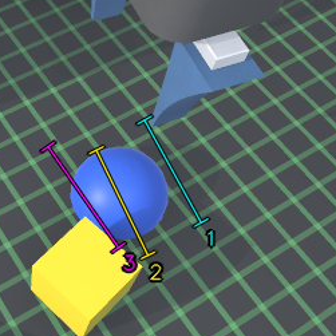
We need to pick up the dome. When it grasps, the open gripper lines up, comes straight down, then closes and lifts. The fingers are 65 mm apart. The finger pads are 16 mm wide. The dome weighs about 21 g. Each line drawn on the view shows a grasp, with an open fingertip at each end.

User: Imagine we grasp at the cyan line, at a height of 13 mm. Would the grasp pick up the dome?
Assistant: No
